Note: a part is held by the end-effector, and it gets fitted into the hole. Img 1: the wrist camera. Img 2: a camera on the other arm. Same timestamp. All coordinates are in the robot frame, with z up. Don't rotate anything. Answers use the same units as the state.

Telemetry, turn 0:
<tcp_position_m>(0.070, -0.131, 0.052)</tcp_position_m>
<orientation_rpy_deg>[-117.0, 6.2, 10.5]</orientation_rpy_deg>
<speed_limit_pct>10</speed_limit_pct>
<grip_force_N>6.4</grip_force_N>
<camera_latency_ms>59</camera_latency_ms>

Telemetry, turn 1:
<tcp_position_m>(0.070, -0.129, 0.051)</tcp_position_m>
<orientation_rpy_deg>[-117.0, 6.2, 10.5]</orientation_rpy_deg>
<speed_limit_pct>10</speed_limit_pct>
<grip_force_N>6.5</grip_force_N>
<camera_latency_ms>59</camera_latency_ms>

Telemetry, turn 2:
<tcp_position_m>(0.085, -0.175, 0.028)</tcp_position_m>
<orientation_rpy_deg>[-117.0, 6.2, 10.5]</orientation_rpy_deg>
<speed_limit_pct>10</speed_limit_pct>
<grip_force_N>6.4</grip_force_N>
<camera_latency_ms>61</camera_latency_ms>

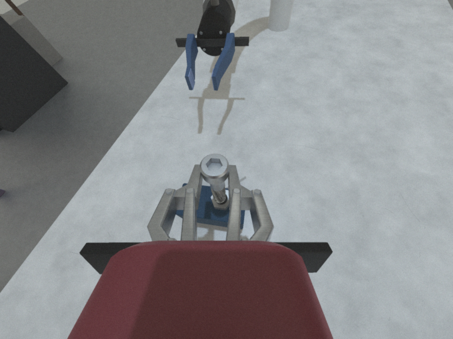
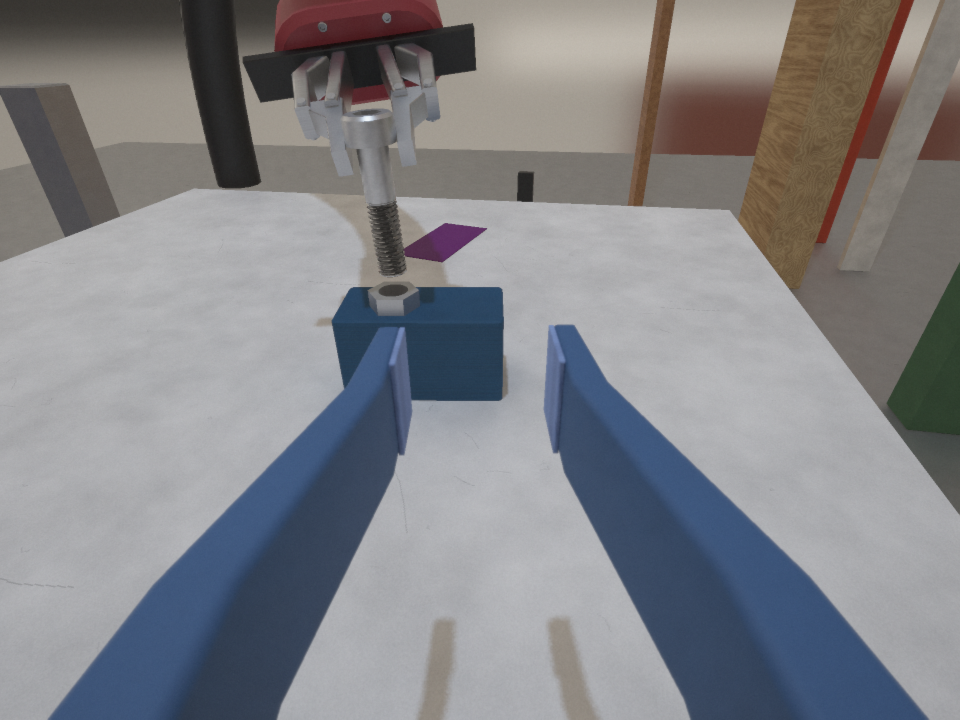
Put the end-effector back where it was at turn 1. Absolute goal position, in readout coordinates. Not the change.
(0.070, -0.129, 0.051)
